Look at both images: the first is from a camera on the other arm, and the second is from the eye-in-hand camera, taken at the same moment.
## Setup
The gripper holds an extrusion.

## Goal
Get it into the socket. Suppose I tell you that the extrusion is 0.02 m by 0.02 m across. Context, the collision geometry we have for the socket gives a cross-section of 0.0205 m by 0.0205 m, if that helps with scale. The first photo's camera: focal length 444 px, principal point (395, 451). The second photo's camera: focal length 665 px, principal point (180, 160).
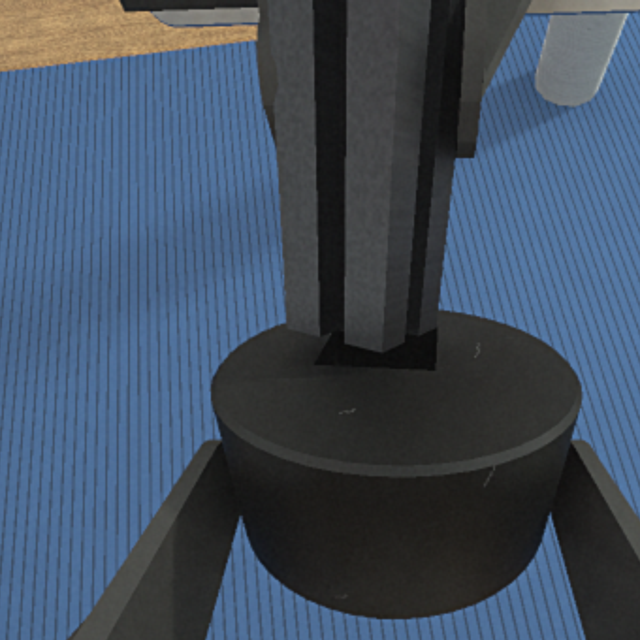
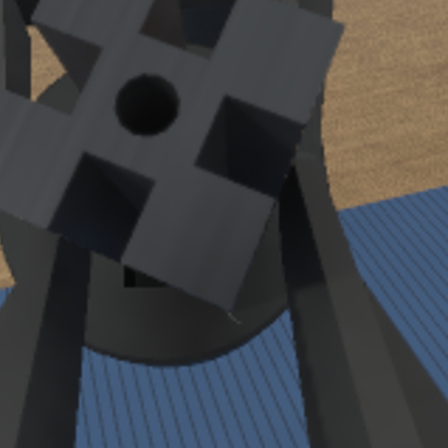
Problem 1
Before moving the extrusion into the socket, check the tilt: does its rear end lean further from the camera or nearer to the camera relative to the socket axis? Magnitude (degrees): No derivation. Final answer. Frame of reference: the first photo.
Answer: Further, 5°

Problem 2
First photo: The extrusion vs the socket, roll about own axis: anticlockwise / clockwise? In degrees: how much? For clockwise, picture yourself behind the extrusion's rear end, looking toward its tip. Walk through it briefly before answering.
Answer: Across its tip, its midline runs from (322, 318) to (411, 339)
Matched to the socket, that would run from (311, 323) to (418, 332)
So it's rolled about 25° clockwise
=> Clockwise, 25°

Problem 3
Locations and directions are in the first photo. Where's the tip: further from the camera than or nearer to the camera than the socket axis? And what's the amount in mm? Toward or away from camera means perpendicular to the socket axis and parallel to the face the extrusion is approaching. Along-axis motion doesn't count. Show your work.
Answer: The first photo: tip at (364, 328), socket at (381, 344)
The second photo: tip at (200, 235), socket at (181, 227)
Let g be the gap along the axis, d the offset away from the first photo's camera, and s the offset to the right in the first photo
s ≈ -3.0 mm
In the first photo it looks 2.9 mm out along the axis: 0.93 g + 0.37 d + 0.01 s = 2.9
In the second photo it looks -1.7 mm out along the axis: 0.22 g - 0.98 d - 0.03 s = -1.7
Solving: g = 2.2 mm, d = 2.3 mm
=> Further, 2.3 mm

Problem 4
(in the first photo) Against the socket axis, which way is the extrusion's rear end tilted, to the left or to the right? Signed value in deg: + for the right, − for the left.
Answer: 3

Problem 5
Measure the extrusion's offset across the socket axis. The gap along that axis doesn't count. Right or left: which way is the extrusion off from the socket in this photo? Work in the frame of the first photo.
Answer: It's off to the left.

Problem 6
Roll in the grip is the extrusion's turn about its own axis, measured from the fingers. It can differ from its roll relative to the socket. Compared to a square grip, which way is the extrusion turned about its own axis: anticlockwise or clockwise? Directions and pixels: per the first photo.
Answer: Clockwise
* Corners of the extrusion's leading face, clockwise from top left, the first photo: (286, 328), (351, 309), (436, 327), (382, 352)
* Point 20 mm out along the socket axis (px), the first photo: (380, 224)
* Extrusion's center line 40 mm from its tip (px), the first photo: (373, 43)
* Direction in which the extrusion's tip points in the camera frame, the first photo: [-0.07, 0.86, 0.51]
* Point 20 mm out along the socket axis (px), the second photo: (177, 198)
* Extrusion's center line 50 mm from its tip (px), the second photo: (176, 177)
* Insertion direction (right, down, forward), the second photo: [0.03, 0.31, 0.95]
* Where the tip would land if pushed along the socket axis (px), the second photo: (200, 237)
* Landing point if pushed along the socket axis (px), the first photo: (365, 339)
